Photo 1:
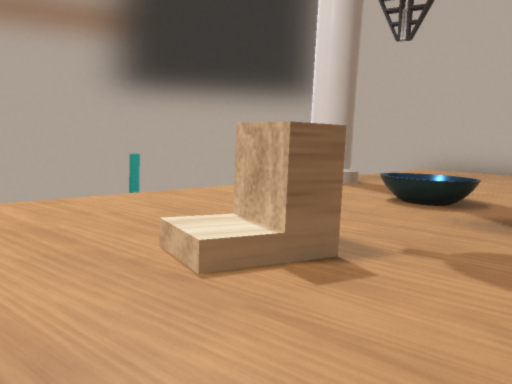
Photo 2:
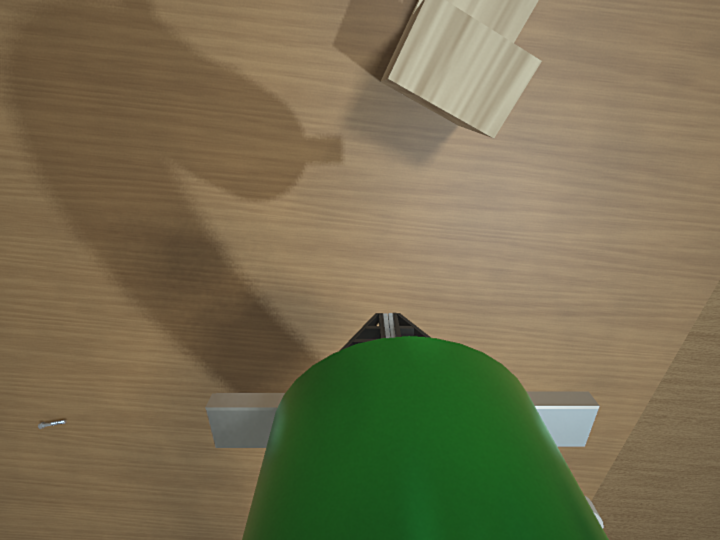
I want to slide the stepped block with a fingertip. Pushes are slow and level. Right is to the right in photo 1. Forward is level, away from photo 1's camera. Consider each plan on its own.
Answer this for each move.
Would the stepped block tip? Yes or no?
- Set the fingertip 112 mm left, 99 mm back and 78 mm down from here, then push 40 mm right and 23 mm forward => No
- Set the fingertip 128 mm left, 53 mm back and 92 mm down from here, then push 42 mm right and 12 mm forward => No
